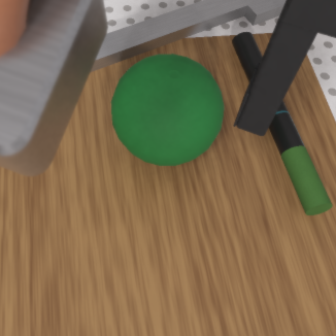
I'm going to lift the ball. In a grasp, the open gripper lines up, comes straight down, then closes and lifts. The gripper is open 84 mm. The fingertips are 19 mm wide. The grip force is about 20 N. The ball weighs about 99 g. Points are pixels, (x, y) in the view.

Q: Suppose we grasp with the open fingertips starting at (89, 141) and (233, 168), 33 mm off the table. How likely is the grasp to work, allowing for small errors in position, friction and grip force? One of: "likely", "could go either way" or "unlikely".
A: unlikely
